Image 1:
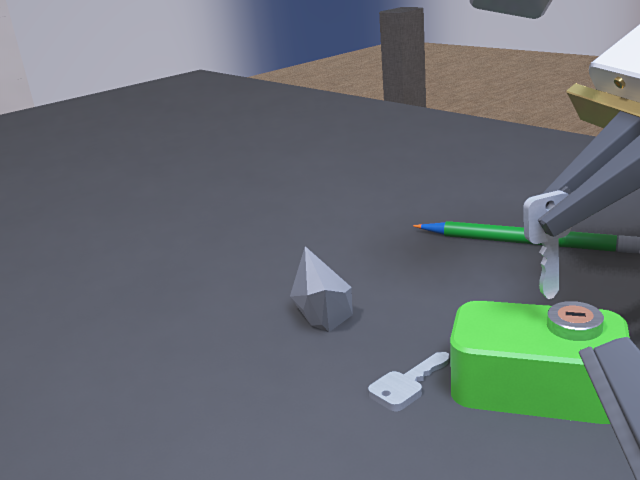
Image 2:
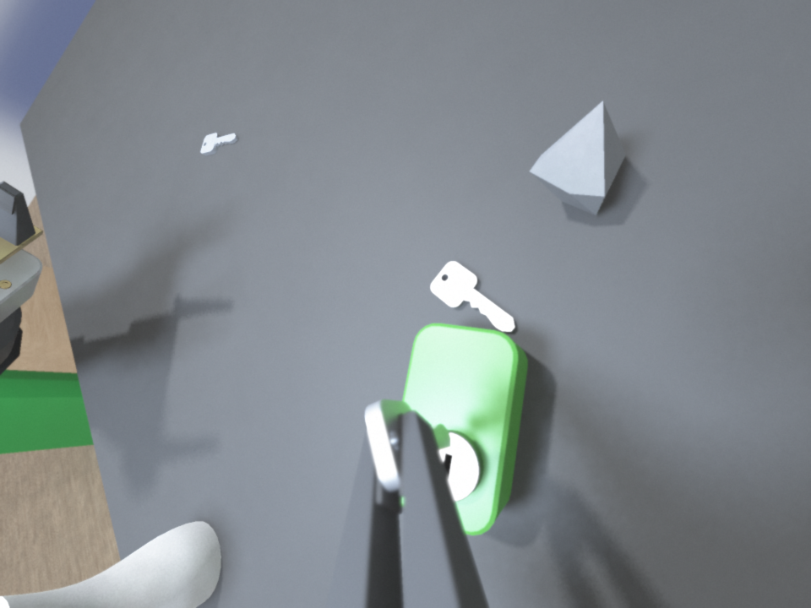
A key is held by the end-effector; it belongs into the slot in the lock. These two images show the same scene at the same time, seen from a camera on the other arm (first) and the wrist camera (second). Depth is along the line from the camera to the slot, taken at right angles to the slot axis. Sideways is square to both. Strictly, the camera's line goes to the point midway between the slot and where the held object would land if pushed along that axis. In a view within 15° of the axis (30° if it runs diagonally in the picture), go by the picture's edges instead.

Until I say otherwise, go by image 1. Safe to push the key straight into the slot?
Not yet. Swing the key's back end 3.5° right, pivoting on its leading end. Twist it 32.6° clockwise, as seen from its back end. Shift the key 10.4 mm right. Then push it straight in.
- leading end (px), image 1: (549, 297)
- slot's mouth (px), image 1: (575, 314)
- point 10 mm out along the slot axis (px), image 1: (577, 292)
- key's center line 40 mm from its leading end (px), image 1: (547, 204)
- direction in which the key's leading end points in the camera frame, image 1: [0.15, 0.91, 0.39]
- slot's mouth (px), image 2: (447, 465)
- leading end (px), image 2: (445, 435)
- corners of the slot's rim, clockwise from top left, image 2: (445, 452), (453, 455), (449, 479), (441, 476)
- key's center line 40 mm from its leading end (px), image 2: (388, 442)
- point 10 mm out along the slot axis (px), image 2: (436, 471)
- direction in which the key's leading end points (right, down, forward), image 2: [0.41, 0.30, 0.86]
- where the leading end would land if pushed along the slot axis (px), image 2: (452, 433)
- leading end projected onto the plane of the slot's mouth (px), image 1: (548, 312)
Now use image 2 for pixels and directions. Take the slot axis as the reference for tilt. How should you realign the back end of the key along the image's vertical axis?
Tilt it down
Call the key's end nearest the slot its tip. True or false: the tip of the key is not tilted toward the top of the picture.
True
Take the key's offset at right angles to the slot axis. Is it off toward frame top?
Yes
